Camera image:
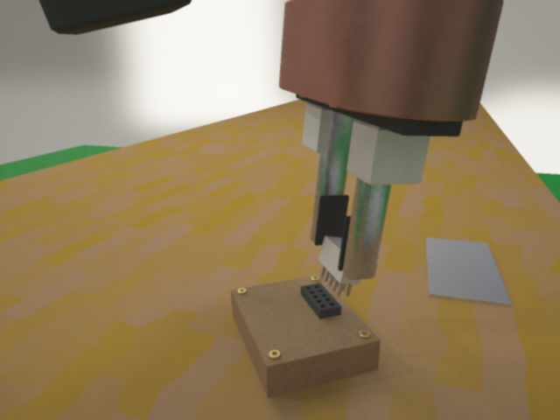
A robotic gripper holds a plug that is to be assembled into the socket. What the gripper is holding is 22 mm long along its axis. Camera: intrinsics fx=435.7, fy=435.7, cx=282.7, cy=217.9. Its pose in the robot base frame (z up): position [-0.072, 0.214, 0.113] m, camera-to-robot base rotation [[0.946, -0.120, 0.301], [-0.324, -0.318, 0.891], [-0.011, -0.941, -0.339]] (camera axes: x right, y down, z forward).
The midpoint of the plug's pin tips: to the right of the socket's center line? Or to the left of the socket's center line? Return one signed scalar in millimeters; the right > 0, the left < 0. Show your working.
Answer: Lower end at [334, 285], socket at [320, 295]
Gap along the axis ≈ 11.2 mm
Pushed straight in, it lands at [333, 304]
Its miss has a component of 13.5 px to the right
Scale that way ≈ 1.88 px/mm
Offset = 13.5 / 1.88 = 7.2 mm
Answer: 7.2

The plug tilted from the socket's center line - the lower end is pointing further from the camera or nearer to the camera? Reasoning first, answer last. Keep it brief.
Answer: Lower end at [334, 285]
10 mm back along its center line: [339, 268]
If it were straight, that would be at [334, 268]
The difference has a component of 0.7 px further from the camera
At about 0.87 px/mm, that's 0.7 / 0.87 = 0.8 mm
Its top leans asin(0.8 / 10) = 5° that way, so its lower end points nearer to the camera
Answer: nearer

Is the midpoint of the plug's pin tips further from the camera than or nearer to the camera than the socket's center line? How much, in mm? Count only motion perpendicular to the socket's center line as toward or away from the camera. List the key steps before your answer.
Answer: Lower end at [334, 285], socket at [320, 295]
Gap along the axis ≈ 11.2 mm
Pushed straight in, it lands at [333, 304]
Its miss has a component of 8.3 px nearer to the camera
Scale that way ≈ 0.96 px/mm
Offset = 8.3 / 0.96 = 8.6 mm
Answer: nearer, 8.6 mm

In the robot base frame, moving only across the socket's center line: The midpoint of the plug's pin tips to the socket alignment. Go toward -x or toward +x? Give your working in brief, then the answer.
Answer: Move to the right ≈ -7.2 mm, along [0.91, -0.42, 0.00]
Move further from the camera ≈ 8.6 mm, along [0.42, 0.91, 0.00]
x: -7.2 × 0.91 + 8.6 × 0.42 = -2.9 mm
Answer: -x

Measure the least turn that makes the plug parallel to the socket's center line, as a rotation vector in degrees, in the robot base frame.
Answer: [-1, -14, 0]

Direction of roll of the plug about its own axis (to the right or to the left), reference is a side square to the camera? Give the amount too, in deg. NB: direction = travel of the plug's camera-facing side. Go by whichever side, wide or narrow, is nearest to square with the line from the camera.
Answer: right, 32 degrees

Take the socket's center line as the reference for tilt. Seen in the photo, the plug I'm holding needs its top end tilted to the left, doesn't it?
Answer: Yes

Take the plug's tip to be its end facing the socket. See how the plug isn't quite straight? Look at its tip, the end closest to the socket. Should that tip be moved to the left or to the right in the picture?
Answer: Right

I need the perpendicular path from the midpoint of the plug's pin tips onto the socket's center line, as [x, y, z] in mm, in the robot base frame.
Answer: [-2.9, 10.8, 0.0]

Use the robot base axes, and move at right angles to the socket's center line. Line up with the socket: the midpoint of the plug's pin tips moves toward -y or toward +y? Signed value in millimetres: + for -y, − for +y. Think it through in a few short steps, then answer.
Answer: Move to the right ≈ -7.2 mm, along [0.91, -0.42, 0.00]
Move further from the camera ≈ 8.6 mm, along [0.42, 0.91, 0.00]
y: -7.2 × -0.42 + 8.6 × 0.91 = 10.8 mm
Answer: -10.8

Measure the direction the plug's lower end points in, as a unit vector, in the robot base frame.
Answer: [-0.25, 0.02, -0.97]

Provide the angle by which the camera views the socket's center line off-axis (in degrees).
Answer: 60 degrees

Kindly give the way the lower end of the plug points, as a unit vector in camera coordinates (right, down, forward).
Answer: [-0.23, 0.93, 0.27]
